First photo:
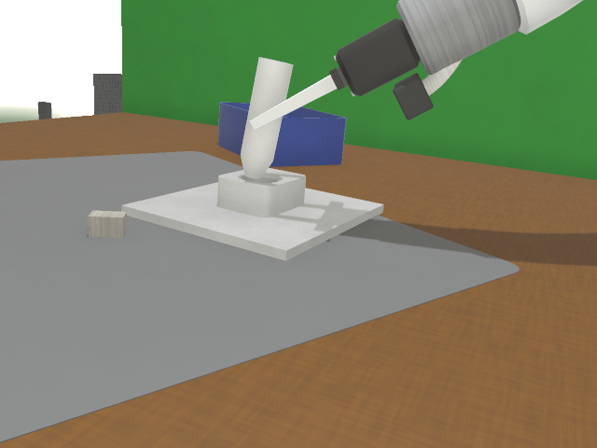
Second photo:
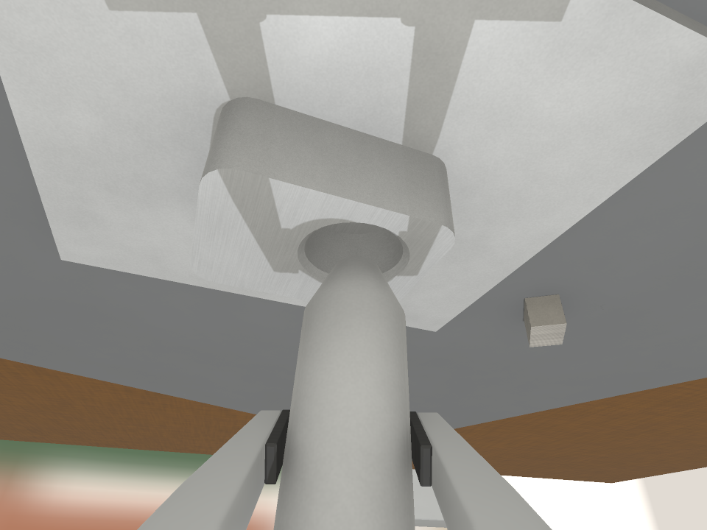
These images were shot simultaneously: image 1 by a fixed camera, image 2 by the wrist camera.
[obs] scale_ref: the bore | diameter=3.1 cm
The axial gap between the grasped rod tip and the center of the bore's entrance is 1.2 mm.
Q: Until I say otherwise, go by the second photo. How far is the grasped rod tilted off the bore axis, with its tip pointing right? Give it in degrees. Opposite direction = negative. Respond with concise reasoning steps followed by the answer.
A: Tip at (356, 272)
50 mm back along its center line: (349, 425)
If it were straight, that would be at (352, 434)
The difference has a component of 3.4 px left
At about 3.92 px/mm, that's 3.4 / 3.92 = 0.9 mm
Its rear end leans asin(0.9 / 50) = 1° that way, so its tip points right
Final answer: 1
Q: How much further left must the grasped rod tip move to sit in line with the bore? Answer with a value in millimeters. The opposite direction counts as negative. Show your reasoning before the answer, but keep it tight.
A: Tip at (356, 272), bore at (353, 257)
Gap along the axis ≈ 1.2 mm
Pushed straight in, it lands at (356, 269)
Its miss has a component of 3.4 px right
Scale that way ≈ 3.14 px/mm
Offset = 3.4 / 3.14 = 1.1 mm
Final answer: 1.1
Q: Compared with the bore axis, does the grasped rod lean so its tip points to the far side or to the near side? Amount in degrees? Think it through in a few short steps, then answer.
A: If it were straight, the grasped rod would be seen about 58° from end-on
It's seen about 50° from end-on
Its rear end leans 58 - 50 = 8° to the near side, so its tip points to the far side
Final answer: far side, 8°
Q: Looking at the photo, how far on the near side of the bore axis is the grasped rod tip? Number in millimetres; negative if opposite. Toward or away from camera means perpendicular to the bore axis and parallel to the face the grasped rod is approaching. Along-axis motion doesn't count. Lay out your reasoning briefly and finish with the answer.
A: The second photo: tip at (356, 272), bore at (353, 257)
The first photo: tip at (252, 176), bore at (260, 178)
Let g be the gap along the axis, d the offset away from the second photo's camera, and s the offset to the right in the second photo
s ≈ 1.1 mm
In the second photo it looks 4.8 mm out along the axis: 0.83 g + 0.56 d = 4.8
In the first photo it looks -6.8 mm across the axis (right is positive): -0.97 d - 0.24 s = -6.8
Solving: g = 1.2 mm, d = 6.7 mm
Final answer: -6.7
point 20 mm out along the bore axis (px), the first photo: (261, 156)
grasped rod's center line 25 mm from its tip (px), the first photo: (258, 150)
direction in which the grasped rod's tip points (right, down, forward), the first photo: [-0.22, 0.93, 0.29]
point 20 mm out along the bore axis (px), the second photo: (351, 315)
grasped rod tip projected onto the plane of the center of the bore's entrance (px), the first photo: (252, 177)
